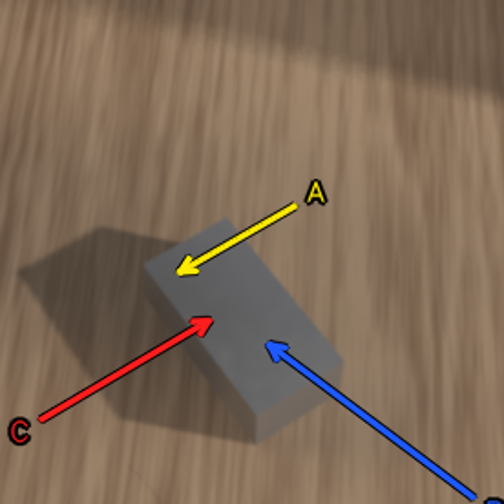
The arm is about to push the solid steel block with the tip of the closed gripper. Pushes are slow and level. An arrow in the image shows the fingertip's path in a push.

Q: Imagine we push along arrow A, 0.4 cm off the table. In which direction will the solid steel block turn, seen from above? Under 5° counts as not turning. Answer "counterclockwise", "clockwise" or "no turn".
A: counterclockwise
